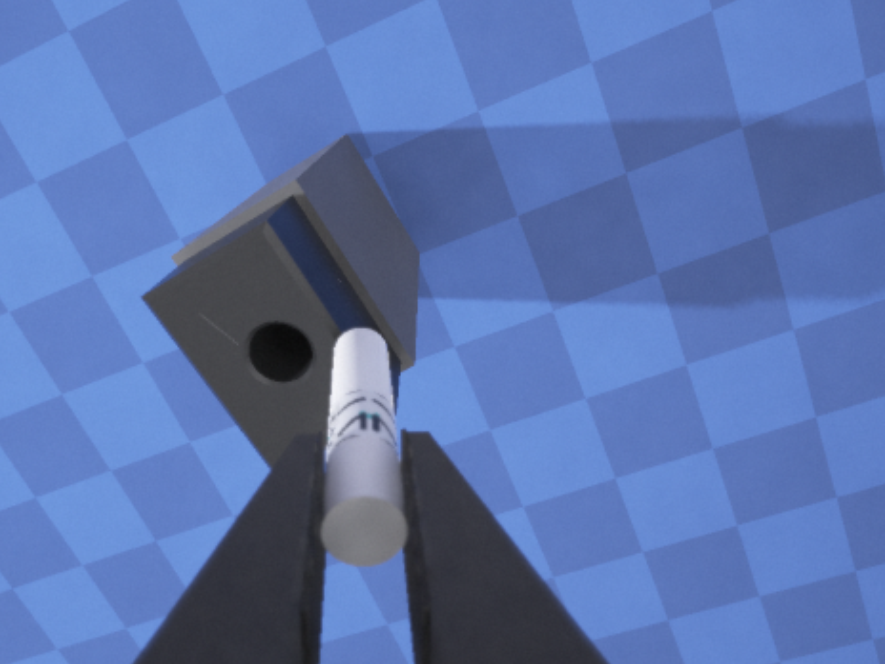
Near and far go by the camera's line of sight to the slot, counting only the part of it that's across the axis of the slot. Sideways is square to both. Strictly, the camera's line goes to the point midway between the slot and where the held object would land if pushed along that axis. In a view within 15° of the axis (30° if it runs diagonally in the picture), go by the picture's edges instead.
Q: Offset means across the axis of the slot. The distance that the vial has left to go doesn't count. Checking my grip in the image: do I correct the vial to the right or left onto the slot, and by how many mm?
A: Left, 15.9 mm

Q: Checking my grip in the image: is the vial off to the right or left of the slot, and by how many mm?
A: Right, 15.9 mm

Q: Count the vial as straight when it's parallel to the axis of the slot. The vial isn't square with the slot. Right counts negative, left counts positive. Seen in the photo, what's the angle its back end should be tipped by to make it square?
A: 6°

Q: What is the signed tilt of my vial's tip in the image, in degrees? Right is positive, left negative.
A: -6°

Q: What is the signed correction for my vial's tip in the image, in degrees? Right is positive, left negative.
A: 6°

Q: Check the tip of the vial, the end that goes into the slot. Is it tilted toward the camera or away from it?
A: Away from it

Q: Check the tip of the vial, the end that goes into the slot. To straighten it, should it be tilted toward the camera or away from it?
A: Toward the camera

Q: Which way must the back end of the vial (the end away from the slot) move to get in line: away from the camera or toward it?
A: Away from the camera

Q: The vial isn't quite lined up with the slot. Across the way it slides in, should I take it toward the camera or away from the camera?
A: away
